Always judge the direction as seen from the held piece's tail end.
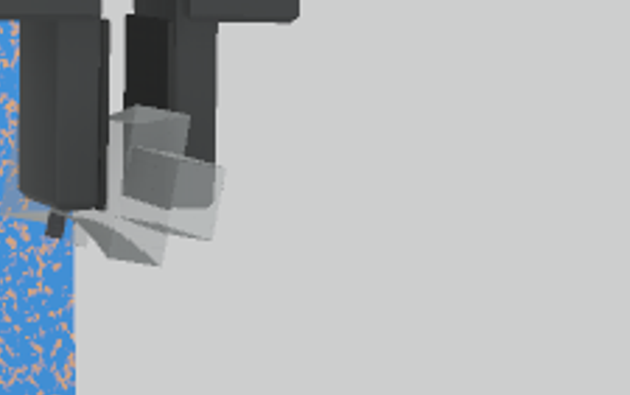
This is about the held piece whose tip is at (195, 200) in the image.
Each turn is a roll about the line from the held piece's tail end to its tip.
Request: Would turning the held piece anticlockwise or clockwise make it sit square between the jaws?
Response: Clockwise

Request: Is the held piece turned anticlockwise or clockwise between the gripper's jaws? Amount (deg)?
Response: 10 deg anticlockwise
